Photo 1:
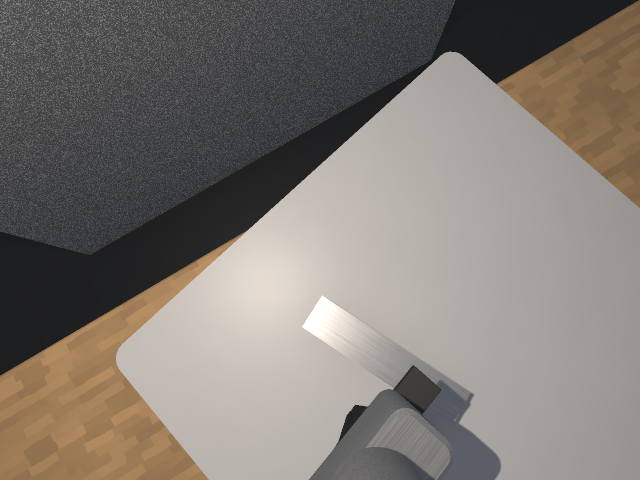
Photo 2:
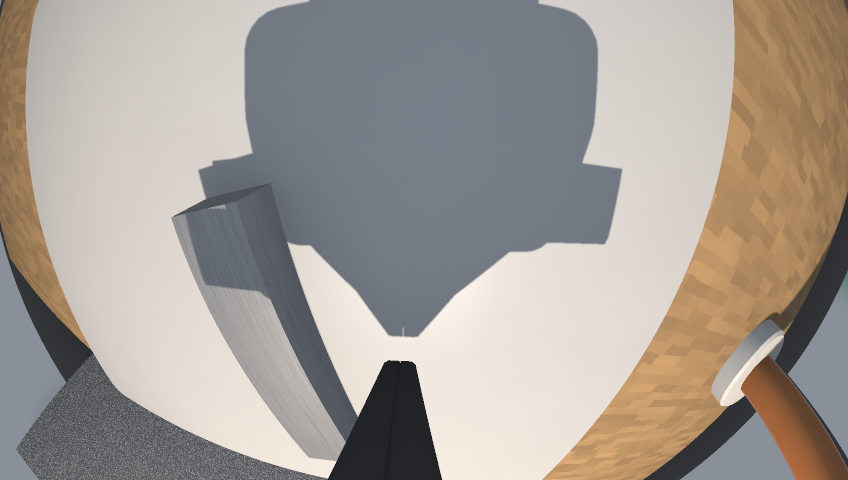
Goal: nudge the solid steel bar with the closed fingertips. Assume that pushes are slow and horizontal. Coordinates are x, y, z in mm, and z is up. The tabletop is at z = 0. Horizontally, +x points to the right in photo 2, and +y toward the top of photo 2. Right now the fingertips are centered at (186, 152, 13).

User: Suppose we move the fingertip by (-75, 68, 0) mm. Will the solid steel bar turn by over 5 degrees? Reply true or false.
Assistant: true

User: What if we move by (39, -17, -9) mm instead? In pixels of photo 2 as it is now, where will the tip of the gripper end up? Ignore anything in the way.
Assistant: (485, 374)
